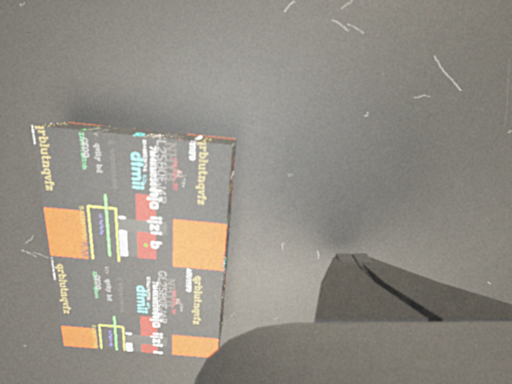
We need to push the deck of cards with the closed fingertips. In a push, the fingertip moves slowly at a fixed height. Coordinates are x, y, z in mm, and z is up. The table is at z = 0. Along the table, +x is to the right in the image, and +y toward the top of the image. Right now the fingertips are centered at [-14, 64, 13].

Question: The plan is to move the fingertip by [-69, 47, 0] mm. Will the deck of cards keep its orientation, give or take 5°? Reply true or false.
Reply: false
